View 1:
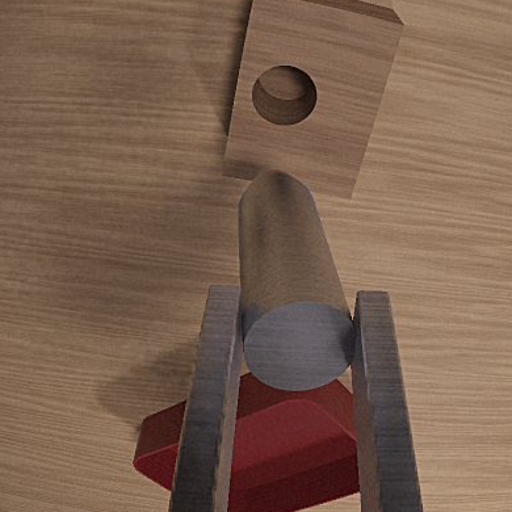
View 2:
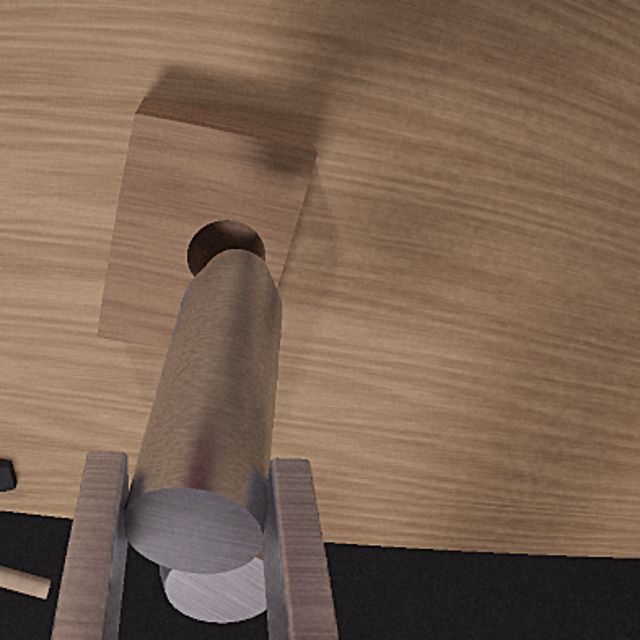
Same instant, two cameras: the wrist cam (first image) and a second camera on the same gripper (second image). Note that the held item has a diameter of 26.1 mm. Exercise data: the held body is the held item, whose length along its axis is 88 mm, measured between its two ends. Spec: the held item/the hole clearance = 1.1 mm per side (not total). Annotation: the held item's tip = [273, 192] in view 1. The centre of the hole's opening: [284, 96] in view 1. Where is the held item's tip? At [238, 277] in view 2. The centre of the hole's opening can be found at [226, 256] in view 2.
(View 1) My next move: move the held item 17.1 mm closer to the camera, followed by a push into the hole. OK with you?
No. Swing the held item's rear end 6° left and 8° farther from the camera, pivoting on its leading end. Then make that move, and push it straight in.
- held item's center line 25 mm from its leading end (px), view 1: [278, 223]
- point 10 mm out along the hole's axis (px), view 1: [283, 104]
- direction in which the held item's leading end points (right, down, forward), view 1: [-0.15, -0.53, 0.84]
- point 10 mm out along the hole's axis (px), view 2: [226, 267]
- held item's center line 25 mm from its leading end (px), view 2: [228, 329]
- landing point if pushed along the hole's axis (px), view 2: [232, 212]
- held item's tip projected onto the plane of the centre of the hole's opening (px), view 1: [280, 131]
